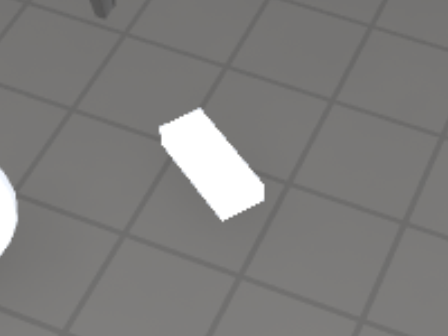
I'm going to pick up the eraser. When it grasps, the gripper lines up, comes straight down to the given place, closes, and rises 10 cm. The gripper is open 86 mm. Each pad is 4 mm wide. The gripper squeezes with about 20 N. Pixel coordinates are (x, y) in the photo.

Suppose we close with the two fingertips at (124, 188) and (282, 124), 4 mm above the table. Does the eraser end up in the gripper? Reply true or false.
true
